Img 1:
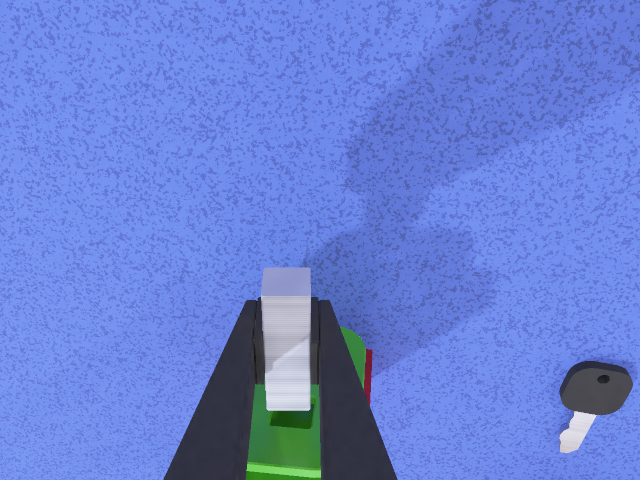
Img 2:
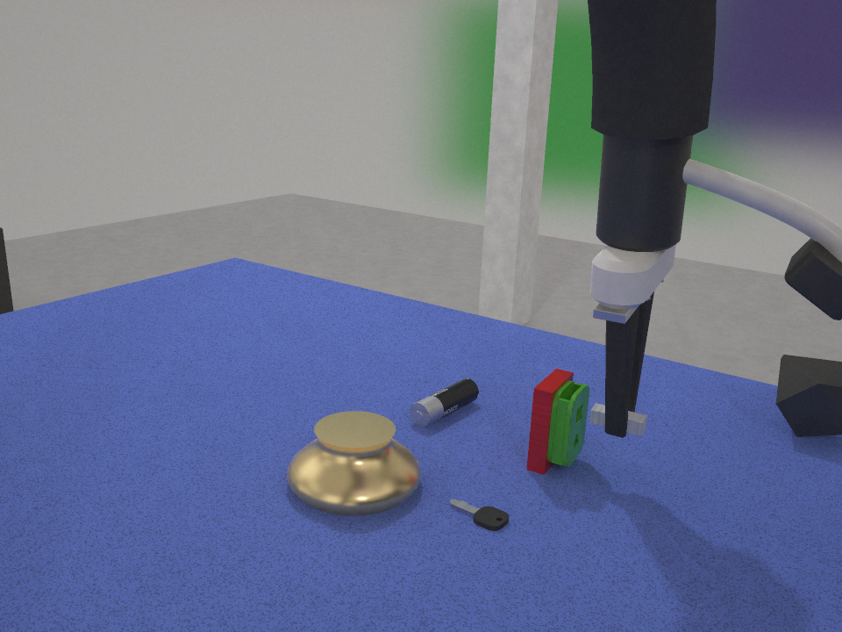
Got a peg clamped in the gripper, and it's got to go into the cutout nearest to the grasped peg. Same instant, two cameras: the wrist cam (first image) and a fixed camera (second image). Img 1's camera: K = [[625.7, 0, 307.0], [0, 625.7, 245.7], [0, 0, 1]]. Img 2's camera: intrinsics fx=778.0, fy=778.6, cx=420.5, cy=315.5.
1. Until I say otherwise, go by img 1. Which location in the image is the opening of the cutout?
(292, 409)
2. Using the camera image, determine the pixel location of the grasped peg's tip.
(288, 394)
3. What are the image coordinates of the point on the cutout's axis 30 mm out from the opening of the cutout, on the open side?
(290, 326)
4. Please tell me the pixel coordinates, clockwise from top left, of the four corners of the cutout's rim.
(274, 392), (315, 396), (310, 428), (267, 424)
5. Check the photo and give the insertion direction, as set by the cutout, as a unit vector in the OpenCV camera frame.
[0.00, 0.84, 0.54]
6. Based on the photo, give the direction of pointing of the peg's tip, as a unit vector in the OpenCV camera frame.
[0.00, 0.84, 0.54]
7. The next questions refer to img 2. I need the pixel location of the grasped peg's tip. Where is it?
(593, 412)
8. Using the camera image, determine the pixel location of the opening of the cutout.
(579, 414)
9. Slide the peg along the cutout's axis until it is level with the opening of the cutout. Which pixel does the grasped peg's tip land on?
(579, 409)
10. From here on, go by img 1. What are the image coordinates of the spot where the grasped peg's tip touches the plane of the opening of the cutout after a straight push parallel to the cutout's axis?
(289, 419)
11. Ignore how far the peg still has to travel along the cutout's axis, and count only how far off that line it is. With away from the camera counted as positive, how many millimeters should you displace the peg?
3.6 mm
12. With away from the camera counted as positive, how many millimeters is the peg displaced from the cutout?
-3.6 mm
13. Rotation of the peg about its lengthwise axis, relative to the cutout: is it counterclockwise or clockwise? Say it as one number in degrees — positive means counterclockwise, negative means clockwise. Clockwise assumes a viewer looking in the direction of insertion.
7
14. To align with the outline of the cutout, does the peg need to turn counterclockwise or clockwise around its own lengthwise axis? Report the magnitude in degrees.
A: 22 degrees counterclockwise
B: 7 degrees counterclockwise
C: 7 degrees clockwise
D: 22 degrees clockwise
C
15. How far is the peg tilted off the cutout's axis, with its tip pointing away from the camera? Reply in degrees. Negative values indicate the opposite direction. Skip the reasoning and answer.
0
